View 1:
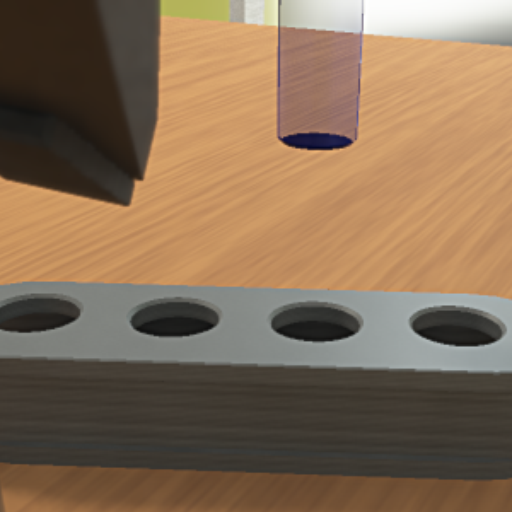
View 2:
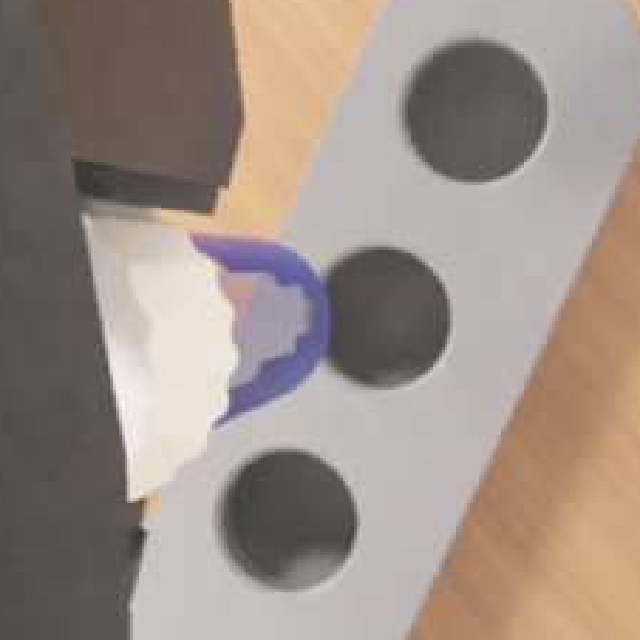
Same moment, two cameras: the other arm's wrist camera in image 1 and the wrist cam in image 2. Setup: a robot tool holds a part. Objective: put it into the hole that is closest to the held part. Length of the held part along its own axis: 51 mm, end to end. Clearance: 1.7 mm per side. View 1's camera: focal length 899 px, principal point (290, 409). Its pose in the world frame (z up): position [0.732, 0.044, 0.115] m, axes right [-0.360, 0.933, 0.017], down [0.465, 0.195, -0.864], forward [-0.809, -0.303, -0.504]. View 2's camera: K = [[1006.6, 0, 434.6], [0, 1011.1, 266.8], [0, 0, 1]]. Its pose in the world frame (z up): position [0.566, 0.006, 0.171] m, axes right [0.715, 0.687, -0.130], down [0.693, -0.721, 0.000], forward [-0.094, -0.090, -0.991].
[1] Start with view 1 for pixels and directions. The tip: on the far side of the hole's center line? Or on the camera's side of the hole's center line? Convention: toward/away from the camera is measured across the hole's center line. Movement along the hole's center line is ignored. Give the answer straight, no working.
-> far side
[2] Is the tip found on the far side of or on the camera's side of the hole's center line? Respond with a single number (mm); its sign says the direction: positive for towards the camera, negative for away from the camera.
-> -6.5
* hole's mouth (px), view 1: (315, 320)
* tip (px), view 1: (316, 141)
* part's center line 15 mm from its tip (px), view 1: (319, 68)
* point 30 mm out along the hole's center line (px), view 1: (319, 193)
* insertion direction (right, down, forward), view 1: [-0.02, 0.86, 0.50]
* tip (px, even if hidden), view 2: (253, 319)
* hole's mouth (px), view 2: (380, 318)
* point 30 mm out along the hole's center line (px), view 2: (332, 331)
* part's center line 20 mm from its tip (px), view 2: (182, 331)
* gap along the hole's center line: 39.6 mm
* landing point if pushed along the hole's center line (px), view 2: (337, 305)
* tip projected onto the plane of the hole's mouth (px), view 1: (311, 309)
